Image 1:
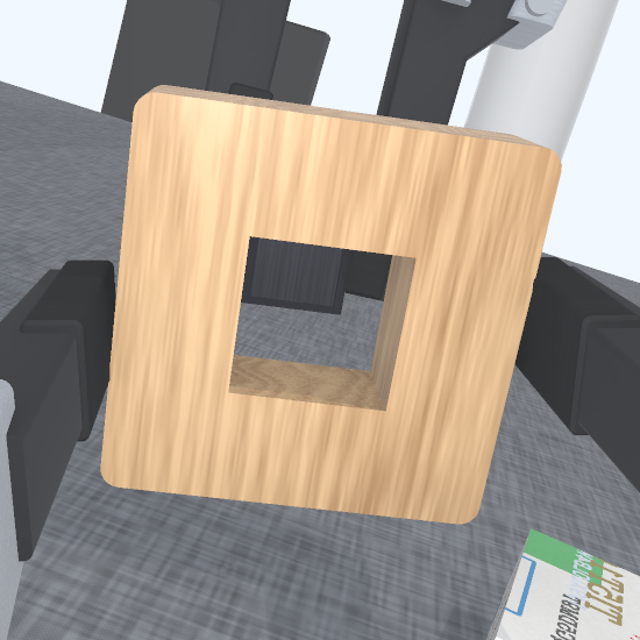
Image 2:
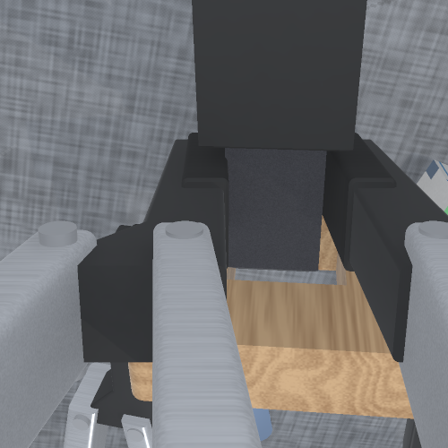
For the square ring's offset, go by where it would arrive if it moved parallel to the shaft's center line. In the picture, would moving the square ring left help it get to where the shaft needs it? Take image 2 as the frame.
Yes

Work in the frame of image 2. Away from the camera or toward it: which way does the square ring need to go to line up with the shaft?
toward

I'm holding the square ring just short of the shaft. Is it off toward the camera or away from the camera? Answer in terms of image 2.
It's off away from the camera.
